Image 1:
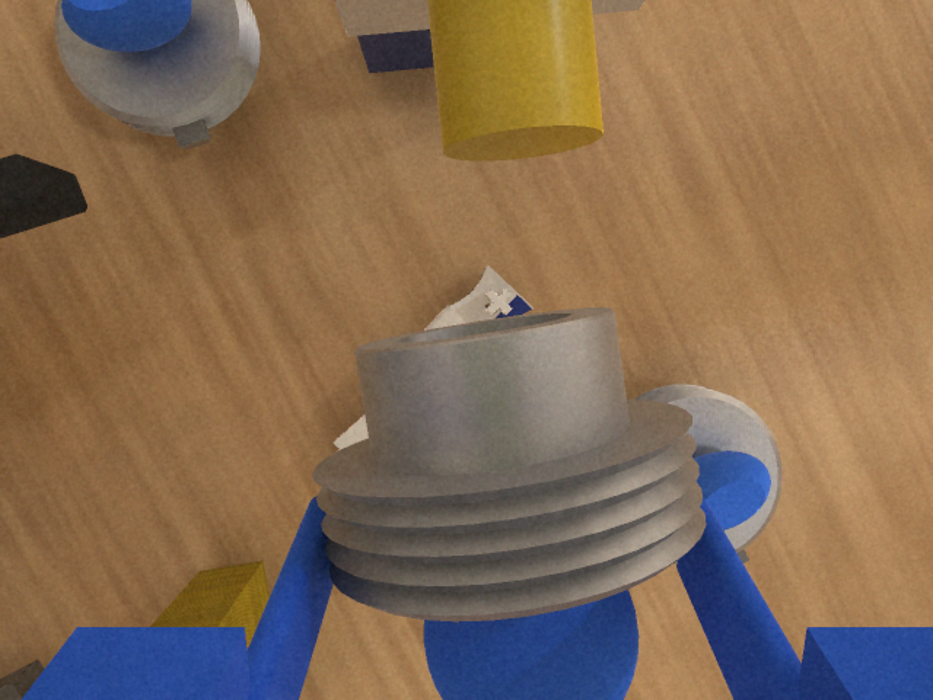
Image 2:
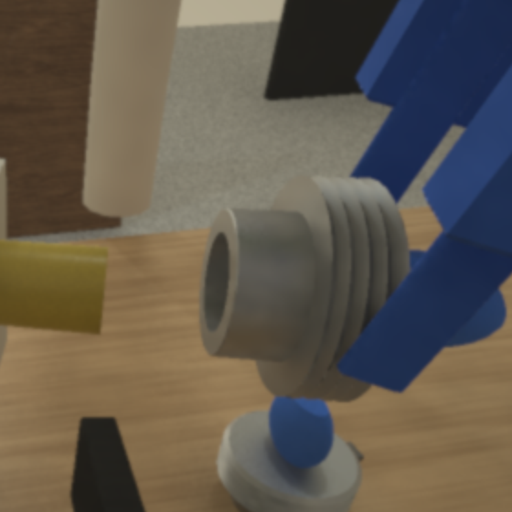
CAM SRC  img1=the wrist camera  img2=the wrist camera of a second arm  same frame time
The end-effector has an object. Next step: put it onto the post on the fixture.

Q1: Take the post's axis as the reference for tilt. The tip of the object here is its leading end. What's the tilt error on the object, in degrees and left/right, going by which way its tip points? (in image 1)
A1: 3° left
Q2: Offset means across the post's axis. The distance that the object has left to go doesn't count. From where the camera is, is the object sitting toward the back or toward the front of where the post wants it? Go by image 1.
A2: front
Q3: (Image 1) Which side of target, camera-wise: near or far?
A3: Near.
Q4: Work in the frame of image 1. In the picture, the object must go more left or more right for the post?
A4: More right
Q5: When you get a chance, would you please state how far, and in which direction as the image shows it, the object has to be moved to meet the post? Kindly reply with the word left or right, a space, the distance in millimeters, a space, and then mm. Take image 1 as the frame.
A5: right 7 mm
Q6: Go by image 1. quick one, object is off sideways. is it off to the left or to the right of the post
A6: to the left
